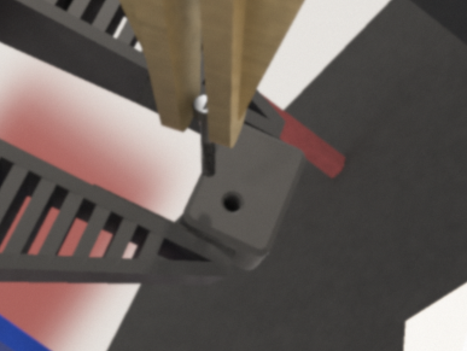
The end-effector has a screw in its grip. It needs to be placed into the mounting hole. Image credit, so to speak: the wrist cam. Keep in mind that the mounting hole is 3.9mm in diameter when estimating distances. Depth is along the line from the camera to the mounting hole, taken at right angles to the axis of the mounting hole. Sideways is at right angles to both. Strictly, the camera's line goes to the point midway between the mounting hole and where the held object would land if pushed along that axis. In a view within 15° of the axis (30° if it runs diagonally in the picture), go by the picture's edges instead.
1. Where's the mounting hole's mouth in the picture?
[232, 202]
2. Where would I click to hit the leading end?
[208, 172]
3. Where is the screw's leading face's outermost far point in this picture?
[211, 168]
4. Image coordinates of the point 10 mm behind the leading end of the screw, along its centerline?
[207, 136]
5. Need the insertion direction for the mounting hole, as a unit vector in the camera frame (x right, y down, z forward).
[-0.10, 0.41, 0.91]
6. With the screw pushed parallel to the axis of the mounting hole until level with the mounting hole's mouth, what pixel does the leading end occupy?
[203, 186]
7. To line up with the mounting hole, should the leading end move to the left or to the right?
Right
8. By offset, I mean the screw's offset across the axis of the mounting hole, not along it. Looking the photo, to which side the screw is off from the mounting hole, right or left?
Left
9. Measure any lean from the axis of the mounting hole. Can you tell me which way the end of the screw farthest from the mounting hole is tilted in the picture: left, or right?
Left
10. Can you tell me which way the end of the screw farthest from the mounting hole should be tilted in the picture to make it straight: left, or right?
Right
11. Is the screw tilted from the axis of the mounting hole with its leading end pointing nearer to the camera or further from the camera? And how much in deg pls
21.9° nearer
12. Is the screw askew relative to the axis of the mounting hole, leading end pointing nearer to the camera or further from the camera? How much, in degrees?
21.9° nearer
